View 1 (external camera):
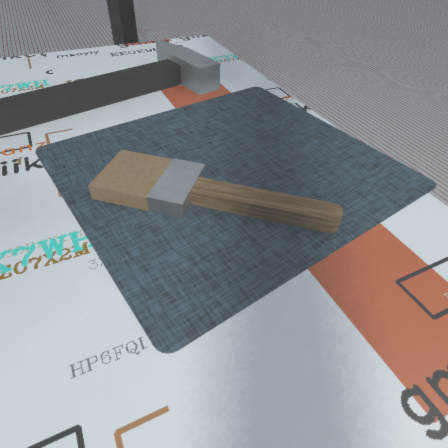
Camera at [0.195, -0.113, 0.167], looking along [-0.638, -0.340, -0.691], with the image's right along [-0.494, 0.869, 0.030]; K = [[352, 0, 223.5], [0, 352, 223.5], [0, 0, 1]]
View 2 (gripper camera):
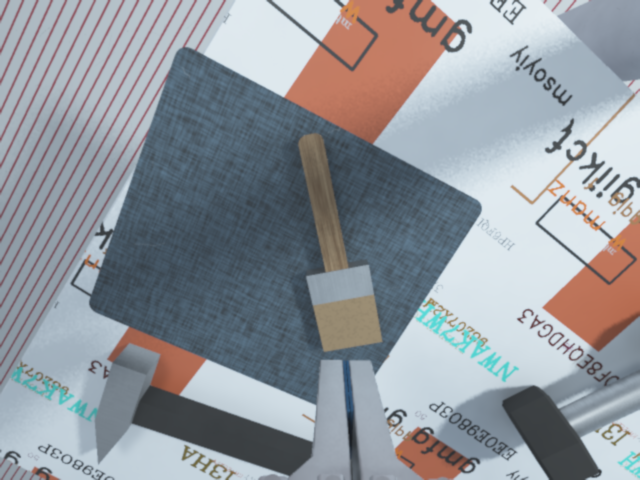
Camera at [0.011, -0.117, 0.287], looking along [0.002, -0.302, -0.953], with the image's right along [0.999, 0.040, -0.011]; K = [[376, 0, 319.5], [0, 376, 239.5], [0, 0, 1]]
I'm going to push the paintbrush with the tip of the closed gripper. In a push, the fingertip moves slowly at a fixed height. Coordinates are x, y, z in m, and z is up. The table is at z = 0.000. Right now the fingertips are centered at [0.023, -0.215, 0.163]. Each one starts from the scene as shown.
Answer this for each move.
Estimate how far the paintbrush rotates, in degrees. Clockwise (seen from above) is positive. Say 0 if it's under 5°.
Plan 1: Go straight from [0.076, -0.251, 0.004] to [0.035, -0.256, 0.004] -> 17
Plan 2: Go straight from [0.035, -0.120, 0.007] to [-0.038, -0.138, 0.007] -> -25
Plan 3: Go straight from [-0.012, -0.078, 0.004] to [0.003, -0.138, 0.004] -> 0
